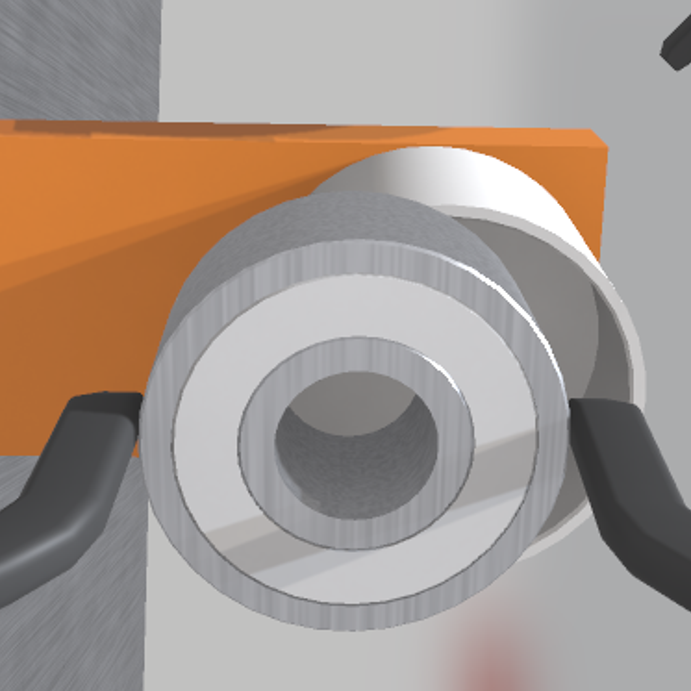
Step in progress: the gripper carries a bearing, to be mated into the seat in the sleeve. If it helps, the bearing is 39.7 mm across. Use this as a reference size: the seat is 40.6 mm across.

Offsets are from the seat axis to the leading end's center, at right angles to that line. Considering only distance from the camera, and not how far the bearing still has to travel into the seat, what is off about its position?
It is too close to the camera

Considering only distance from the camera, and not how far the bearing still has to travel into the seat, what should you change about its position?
Move it farther from the camera

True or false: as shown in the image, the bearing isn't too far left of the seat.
False

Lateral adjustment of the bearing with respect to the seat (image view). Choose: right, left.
Right

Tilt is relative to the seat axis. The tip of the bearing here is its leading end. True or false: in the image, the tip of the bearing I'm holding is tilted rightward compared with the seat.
False
